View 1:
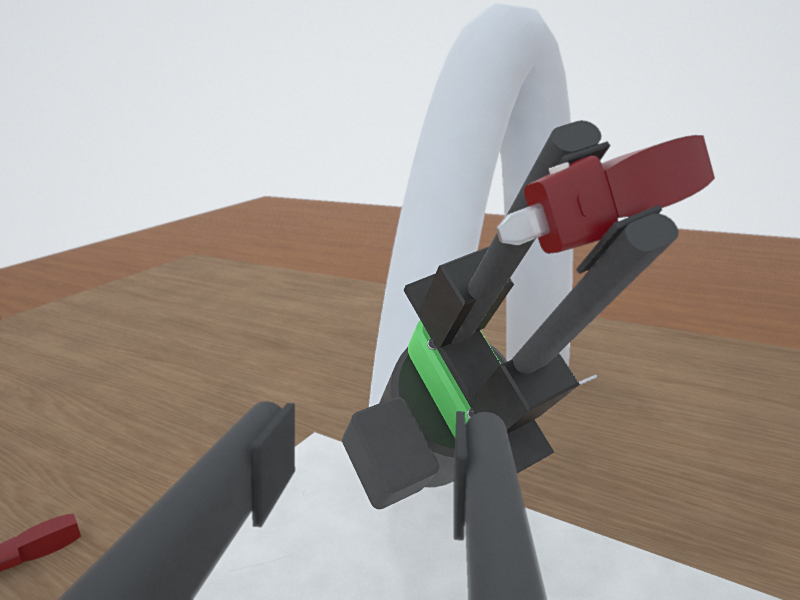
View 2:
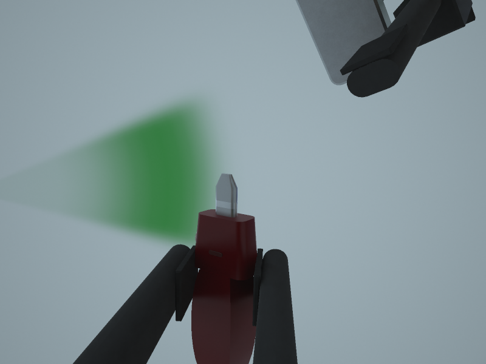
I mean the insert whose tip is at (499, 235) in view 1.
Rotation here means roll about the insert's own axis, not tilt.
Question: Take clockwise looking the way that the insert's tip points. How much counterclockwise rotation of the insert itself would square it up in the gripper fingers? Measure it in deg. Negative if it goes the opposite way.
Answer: -29
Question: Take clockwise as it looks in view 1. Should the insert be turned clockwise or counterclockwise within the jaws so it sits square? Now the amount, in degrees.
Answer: counterclockwise, 29°
